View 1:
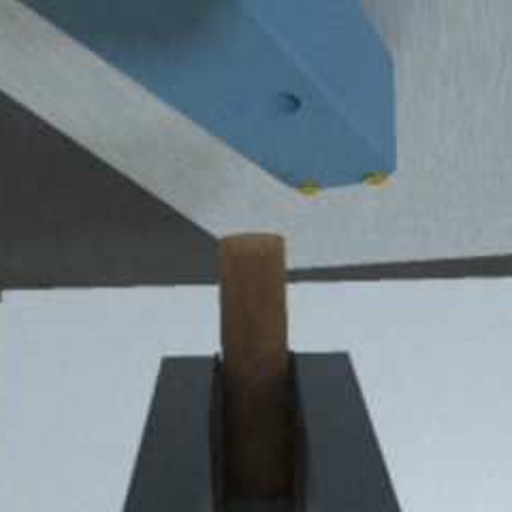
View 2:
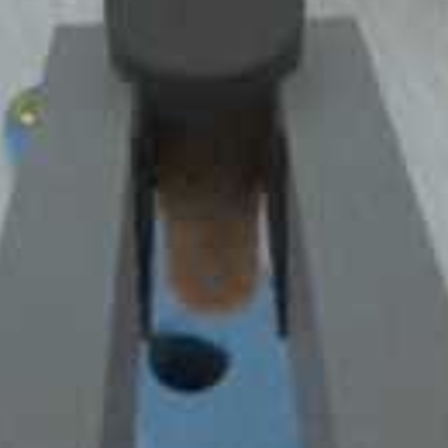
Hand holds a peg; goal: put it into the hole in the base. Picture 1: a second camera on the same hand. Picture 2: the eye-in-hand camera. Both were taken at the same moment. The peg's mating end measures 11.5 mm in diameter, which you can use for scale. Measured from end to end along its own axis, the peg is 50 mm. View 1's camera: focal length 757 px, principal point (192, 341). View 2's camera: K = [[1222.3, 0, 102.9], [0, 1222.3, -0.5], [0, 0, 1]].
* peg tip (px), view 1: (251, 239)
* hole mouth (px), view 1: (267, 105)
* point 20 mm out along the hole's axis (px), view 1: (268, 217)
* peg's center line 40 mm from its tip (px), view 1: (258, 476)
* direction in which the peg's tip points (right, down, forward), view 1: [-0.02, -1.00, 0.07]
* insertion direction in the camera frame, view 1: [0.00, -1.00, 0.10]
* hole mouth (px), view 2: (188, 352)
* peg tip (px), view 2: (212, 276)
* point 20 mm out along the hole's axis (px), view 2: (187, 283)
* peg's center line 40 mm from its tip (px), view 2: (205, 66)
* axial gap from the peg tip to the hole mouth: 24.2 mm
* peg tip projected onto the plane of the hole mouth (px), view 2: (210, 362)
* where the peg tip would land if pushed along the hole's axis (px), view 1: (250, 102)
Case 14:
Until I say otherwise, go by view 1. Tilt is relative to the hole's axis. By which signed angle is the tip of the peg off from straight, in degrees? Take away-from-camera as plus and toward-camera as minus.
-2°
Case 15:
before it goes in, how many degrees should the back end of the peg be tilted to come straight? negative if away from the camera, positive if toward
+2°
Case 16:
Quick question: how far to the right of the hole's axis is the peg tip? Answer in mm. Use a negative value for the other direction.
-2.9
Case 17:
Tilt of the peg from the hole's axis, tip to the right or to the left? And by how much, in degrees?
left, 1 deg
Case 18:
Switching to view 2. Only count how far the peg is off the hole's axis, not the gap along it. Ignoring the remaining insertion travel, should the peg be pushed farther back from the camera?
Yes.
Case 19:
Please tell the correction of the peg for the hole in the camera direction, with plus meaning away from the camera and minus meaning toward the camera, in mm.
+1.3 mm
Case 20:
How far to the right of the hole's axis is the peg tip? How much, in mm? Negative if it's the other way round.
3.0
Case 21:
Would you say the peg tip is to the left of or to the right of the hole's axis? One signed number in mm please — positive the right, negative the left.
3.0
